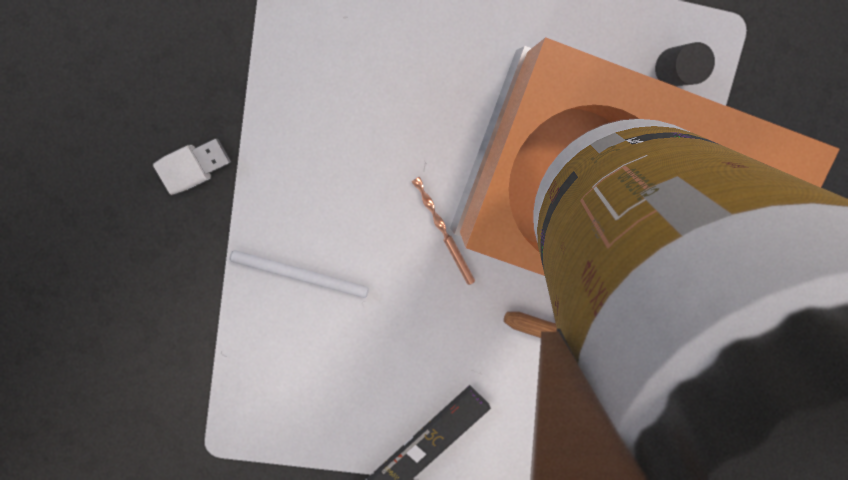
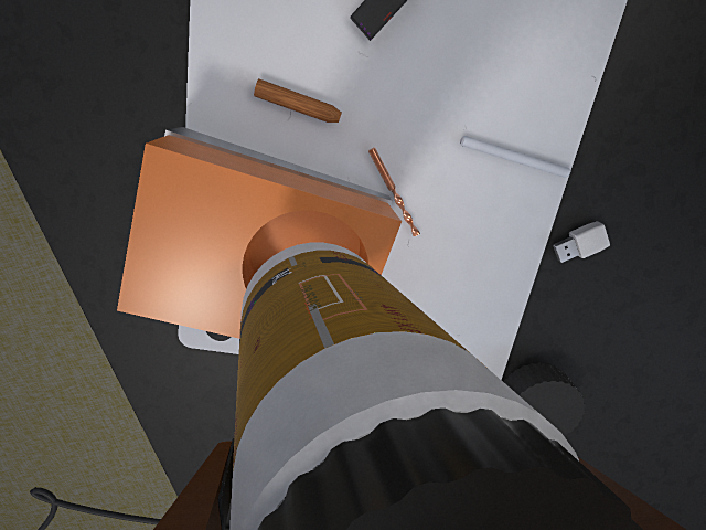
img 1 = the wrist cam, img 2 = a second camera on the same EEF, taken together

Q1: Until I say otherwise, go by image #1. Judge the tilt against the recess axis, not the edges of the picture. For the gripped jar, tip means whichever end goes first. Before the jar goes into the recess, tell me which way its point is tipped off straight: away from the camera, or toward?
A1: Away

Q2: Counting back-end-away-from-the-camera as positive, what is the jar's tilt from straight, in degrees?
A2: -3 degrees

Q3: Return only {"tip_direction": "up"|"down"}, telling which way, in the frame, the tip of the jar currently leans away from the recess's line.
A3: {"tip_direction": "up"}

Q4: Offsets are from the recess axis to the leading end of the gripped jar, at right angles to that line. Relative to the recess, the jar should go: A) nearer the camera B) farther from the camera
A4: B

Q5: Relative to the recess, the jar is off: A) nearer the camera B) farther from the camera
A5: A

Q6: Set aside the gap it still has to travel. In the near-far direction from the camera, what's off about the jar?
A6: It's too near the camera.

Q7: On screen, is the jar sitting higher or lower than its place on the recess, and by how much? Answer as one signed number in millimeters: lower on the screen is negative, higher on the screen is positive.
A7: -3.6 mm

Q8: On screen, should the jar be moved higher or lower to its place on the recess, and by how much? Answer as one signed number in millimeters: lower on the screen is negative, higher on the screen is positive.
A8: +3.6 mm

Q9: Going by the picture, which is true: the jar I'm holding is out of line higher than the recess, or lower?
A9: lower
